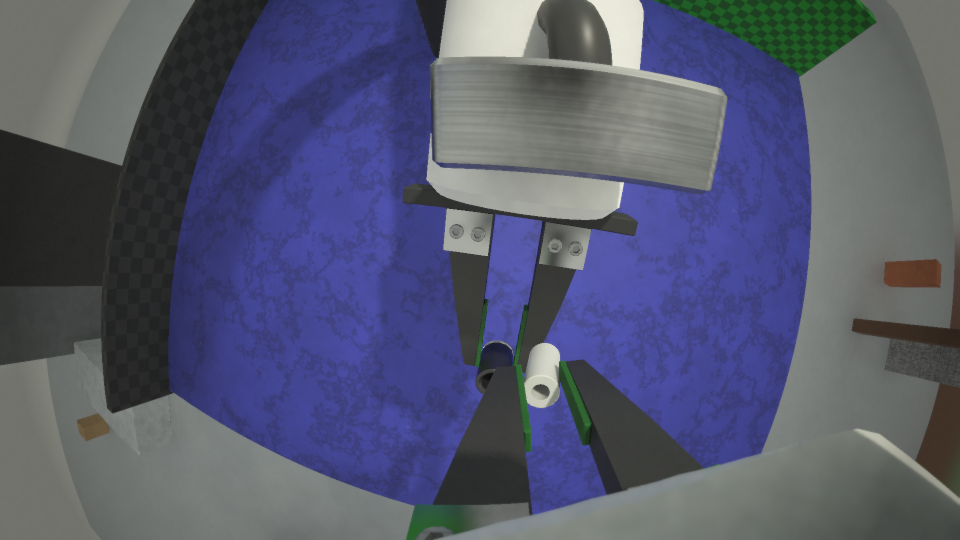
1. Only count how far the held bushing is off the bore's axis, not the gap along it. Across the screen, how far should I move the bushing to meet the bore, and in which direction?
19 mm to the left
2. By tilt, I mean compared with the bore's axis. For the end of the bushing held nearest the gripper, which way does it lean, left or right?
left
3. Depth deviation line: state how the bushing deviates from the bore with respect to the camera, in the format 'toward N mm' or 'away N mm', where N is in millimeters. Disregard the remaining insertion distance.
toward 28 mm
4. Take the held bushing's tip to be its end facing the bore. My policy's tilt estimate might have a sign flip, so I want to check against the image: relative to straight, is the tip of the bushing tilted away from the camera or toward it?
The tip is tilted away from the camera.
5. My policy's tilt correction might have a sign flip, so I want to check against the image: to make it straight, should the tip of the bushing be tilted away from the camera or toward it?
The tip should be tilted toward the camera.
